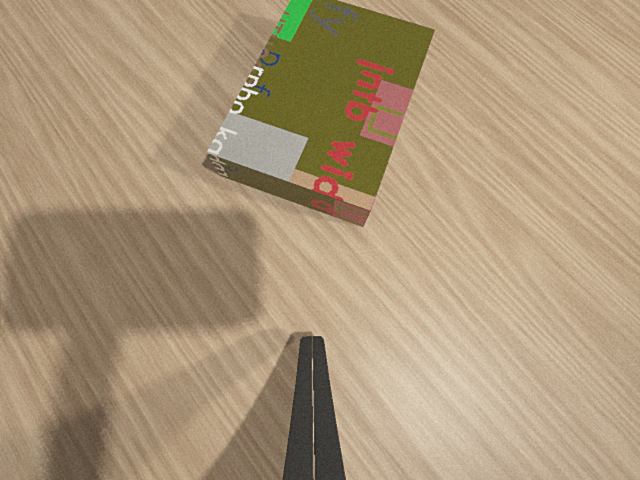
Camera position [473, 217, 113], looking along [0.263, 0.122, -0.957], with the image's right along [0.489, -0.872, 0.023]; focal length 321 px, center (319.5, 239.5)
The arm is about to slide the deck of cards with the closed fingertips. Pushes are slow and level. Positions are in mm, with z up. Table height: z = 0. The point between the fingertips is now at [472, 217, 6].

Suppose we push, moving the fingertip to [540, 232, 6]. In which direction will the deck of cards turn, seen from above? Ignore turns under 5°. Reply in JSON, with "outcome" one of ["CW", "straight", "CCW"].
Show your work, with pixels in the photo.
The push goes from [312, 339] to [365, 155].
In the photo, it goes mostly up.
The center of mass is at [328, 102].
The push's line passes right of the center of mass.
Pushing up, right of the center of mass, turns it counterclockwise.
Answer: {"outcome": "CCW"}
